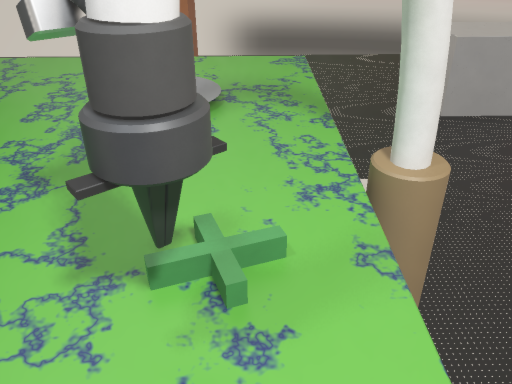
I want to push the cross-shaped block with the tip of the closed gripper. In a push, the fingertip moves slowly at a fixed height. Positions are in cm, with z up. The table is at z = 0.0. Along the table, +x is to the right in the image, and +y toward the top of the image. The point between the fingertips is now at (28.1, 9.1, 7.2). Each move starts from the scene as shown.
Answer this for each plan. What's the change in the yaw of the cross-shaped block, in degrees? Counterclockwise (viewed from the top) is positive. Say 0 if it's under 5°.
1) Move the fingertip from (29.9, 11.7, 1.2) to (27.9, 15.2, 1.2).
-21
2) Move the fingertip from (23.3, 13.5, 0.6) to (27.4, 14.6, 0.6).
0
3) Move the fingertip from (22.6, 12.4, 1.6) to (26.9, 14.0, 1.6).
0
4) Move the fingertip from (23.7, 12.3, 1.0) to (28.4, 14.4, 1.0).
0
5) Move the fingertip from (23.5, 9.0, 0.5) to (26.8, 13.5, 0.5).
-9
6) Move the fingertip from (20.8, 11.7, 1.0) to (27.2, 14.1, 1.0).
0
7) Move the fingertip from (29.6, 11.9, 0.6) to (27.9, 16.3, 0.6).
-31
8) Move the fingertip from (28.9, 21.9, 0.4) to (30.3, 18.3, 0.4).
0
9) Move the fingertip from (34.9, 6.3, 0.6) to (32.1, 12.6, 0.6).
0
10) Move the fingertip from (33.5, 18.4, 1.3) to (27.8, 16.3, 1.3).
38
